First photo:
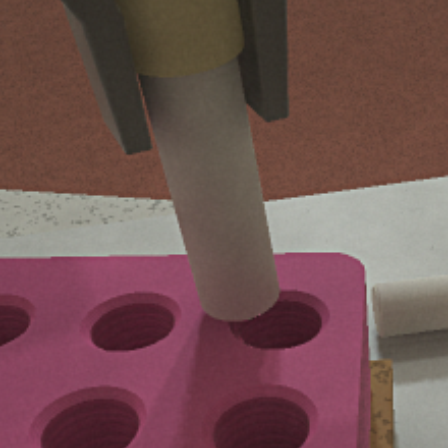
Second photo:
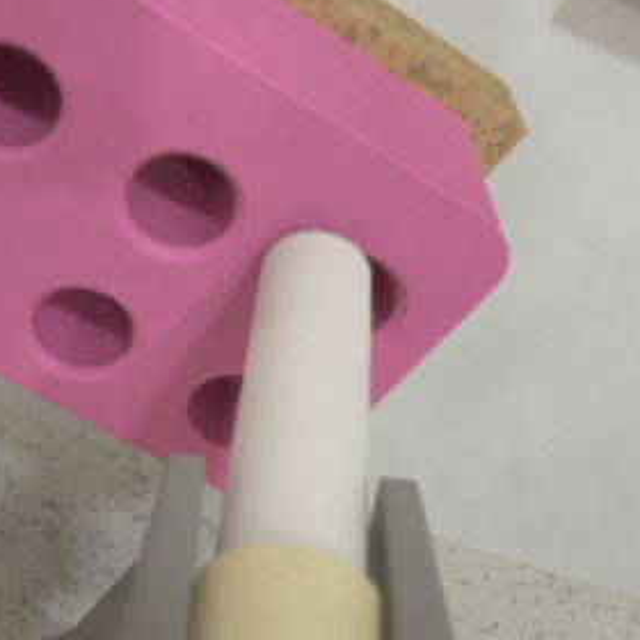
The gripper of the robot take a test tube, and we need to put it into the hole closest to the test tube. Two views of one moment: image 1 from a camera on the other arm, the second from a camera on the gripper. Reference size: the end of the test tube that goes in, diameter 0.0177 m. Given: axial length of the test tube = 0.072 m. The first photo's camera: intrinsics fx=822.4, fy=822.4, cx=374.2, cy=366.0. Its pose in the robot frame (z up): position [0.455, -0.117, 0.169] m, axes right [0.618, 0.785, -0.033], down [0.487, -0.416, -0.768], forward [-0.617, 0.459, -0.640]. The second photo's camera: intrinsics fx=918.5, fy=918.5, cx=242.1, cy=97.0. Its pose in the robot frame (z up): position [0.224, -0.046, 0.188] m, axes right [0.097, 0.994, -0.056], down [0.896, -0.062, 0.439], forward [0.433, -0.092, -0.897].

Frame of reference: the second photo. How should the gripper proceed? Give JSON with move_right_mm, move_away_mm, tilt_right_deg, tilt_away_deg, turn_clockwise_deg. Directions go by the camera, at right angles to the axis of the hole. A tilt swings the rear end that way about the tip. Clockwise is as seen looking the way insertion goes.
{"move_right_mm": 4.2, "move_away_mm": 9.0, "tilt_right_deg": 4, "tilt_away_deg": -3, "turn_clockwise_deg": 0}
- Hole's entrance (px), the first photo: (279,318)
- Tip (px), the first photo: (240,297)
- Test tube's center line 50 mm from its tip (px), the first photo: (192,85)
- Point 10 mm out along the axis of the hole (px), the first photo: (274,280)
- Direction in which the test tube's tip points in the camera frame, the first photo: [0.06, 0.71, 0.71]
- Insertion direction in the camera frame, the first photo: [0.03, 0.77, 0.64]
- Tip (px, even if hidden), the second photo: (316,271)
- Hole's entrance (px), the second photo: (343,304)
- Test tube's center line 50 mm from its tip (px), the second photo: (291,549)
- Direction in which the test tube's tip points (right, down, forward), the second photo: [0.13, -0.49, 0.86]
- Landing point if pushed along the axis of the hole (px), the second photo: (316,261)
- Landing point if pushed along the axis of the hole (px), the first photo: (242,307)
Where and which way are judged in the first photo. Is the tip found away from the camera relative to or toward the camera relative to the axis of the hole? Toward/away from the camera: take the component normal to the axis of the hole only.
Away
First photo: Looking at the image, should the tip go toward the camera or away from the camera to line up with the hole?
Toward
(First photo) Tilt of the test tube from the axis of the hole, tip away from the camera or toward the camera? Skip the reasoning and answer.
Away
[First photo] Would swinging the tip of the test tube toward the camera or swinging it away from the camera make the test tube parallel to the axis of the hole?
Toward
